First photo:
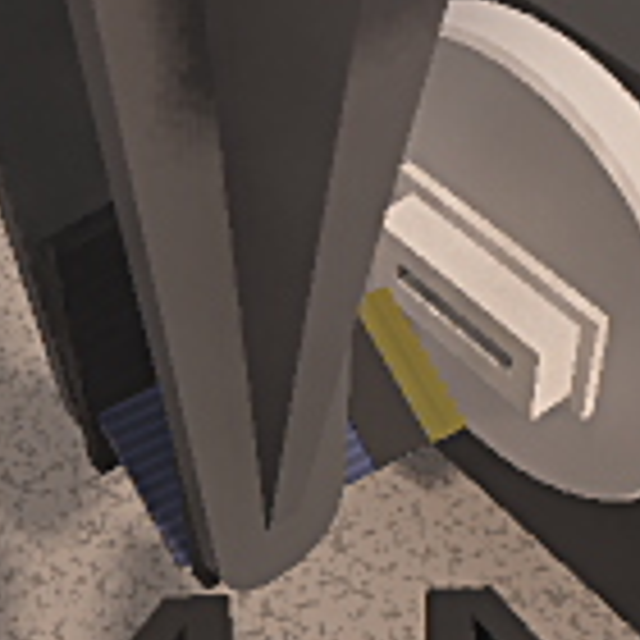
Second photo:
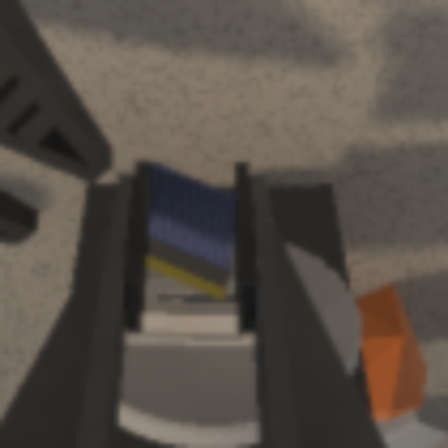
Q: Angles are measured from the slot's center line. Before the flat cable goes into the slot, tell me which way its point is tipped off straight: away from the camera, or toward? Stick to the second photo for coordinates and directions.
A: Away
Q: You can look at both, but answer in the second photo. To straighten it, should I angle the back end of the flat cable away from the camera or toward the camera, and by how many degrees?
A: Away from the camera, 9 degrees
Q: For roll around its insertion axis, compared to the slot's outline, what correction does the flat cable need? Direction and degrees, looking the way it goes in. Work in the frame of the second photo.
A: Counterclockwise 28°
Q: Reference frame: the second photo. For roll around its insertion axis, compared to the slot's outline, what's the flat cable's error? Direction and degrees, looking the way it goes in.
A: Clockwise 28°
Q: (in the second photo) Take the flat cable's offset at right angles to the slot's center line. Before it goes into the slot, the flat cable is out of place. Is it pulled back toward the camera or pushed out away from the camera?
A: Pulled back
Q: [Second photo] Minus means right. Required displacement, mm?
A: -3.2 mm
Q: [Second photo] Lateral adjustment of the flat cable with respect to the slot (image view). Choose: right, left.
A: Right
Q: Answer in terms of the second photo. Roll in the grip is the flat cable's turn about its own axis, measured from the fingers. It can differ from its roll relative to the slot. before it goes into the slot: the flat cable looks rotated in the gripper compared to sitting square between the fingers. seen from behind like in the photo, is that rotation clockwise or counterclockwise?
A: clockwise
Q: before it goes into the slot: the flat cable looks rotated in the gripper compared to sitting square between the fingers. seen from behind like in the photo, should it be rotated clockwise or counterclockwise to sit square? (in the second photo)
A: counterclockwise
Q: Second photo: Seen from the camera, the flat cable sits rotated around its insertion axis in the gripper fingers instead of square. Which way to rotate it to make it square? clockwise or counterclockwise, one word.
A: counterclockwise
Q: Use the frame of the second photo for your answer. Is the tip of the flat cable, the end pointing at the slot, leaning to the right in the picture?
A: No
